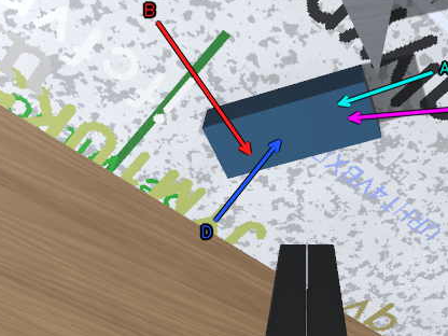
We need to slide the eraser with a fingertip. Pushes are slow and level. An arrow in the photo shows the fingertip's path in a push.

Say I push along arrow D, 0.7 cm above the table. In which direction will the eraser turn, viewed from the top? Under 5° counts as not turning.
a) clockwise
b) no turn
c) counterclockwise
a
